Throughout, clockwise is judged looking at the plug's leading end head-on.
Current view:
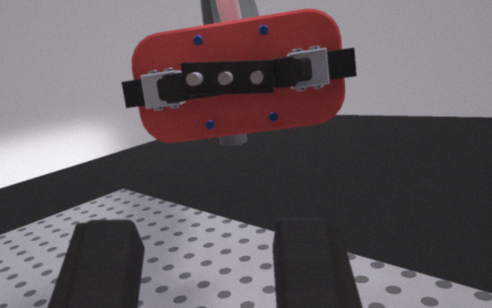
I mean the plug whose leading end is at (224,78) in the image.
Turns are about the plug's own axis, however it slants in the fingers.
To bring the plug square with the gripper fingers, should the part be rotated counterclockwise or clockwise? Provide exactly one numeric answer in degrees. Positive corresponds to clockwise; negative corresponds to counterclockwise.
-7
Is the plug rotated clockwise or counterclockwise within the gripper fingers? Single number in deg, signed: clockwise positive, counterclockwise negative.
+7
